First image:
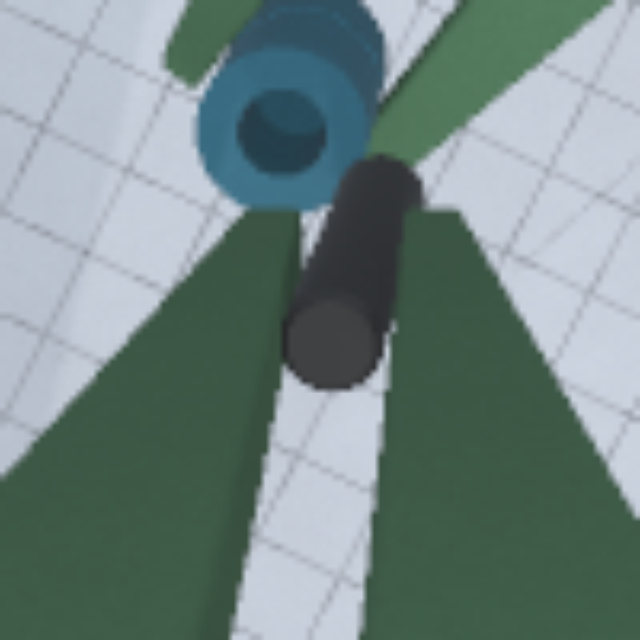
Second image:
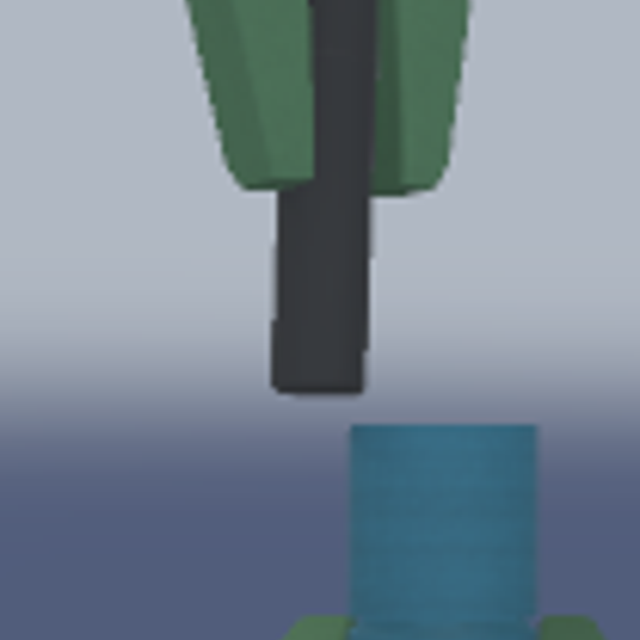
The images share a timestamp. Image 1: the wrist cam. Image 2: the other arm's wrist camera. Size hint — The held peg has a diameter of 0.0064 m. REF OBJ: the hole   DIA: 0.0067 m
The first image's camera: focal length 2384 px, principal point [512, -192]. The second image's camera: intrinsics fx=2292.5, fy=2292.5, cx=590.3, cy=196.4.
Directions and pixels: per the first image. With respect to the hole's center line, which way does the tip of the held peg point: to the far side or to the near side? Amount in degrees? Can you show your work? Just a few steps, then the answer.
If it were straight, the held peg would be seen about 17° from end-on
It's seen about 18° from end-on
Its tail end leans 18 - 17 = 1° to the far side, so its tip points to the near side
Answer: Near side, 1 deg
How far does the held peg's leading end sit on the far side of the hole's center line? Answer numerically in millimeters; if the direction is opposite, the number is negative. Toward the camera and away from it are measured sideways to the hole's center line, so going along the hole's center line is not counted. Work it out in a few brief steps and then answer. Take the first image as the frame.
The first image: tip at [381, 195], hole at [282, 132]
The second image: tip at [317, 394], hole at [444, 424]
Let g be the gap along the axis, d the offset away from the first image's camera, and s the offset to the right in the first image
s ≈ 8.3 mm
In the first image it looks 1.5 mm out along the axis: 0.28 g + 0.96 d - 0.08 s = 1.5
In the second image it looks 2.0 mm out along the axis: 1.0 g = 2.0
Solving: g = 2.0 mm, d = 1.7 mm
Answer: 1.7
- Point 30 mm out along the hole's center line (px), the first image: [228, 263]
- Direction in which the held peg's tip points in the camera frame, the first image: [0.05, -0.14, 0.99]
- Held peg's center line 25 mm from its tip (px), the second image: [331, 28]
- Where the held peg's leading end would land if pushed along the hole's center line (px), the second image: [317, 424]
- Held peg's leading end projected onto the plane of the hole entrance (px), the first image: [383, 187]
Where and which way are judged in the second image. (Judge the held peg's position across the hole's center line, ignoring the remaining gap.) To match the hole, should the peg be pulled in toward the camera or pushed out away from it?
Pushed out
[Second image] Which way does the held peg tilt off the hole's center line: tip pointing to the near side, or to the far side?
Near side
